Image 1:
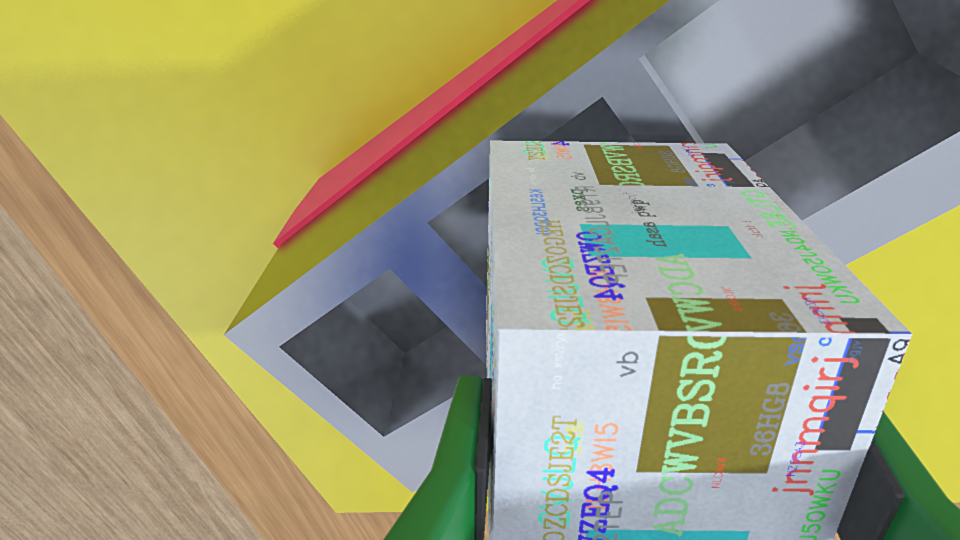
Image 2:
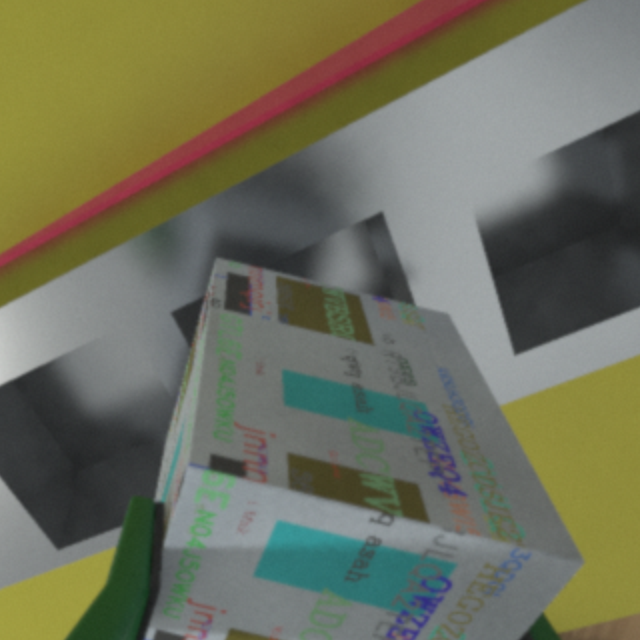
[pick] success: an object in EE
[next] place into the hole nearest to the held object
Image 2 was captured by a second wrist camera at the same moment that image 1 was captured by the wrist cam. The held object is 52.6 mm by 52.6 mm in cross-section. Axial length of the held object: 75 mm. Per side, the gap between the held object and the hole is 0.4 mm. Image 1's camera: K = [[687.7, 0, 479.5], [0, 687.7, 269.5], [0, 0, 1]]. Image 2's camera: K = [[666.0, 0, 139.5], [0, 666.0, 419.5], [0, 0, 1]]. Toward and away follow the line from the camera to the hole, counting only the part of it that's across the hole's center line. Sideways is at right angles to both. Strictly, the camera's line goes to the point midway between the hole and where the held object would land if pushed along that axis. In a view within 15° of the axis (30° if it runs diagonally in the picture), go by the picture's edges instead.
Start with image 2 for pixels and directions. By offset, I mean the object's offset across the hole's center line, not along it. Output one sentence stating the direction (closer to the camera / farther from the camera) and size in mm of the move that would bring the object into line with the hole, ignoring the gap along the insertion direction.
Move it 1 mm closer to the camera.
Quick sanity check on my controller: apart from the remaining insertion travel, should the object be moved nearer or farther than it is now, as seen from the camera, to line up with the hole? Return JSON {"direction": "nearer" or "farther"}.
{"direction": "nearer"}
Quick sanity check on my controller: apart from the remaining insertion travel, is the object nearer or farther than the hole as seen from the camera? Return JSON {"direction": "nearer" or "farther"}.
{"direction": "farther"}
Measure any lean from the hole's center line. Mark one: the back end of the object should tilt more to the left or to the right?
right
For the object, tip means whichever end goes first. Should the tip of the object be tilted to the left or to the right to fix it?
The tip should be tilted to the left.
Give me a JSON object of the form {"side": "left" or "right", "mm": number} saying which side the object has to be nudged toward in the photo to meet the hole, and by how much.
{"side": "right", "mm": 6}
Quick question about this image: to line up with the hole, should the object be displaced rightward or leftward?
It should be displaced rightward.
